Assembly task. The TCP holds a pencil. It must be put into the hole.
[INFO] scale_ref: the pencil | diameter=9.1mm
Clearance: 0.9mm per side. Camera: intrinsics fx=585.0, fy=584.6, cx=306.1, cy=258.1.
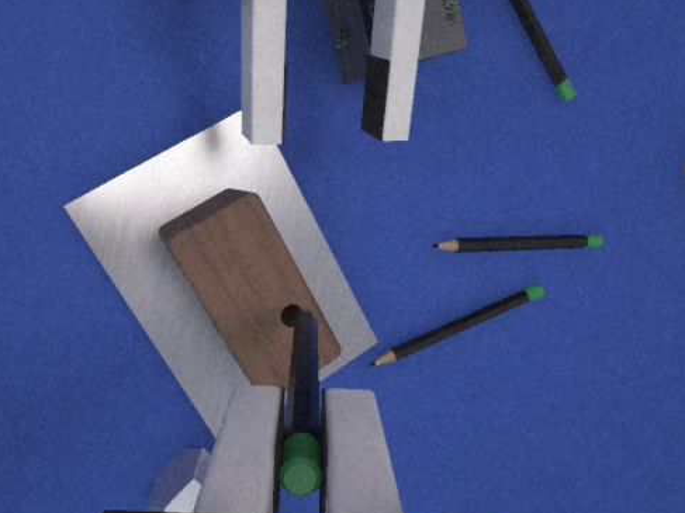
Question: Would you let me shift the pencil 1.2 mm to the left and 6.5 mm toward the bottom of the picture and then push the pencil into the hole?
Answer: No. Tilt the pencil's rear end 20° to the right and 2° toward the top of the picture, pivoting on its leading end. Then make that move, and push it straight in.
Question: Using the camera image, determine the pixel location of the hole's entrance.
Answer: (292, 316)
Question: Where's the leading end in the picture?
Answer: (306, 309)
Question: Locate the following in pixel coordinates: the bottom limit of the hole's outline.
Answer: (292, 327)
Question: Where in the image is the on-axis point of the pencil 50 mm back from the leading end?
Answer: (304, 351)
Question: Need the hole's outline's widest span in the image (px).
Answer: 24 px
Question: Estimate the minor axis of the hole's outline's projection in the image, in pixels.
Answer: 22 px
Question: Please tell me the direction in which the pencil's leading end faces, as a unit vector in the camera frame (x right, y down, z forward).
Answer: [0.01, -0.20, 0.98]
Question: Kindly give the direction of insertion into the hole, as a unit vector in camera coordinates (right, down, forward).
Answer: [-0.33, -0.15, 0.93]
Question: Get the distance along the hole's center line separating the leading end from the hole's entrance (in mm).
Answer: 15.8 mm
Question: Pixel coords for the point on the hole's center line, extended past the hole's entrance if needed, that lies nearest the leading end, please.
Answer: (303, 324)
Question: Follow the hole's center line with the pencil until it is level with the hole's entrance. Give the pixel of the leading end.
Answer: (294, 301)
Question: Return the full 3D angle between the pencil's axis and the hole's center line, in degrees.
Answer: 20°
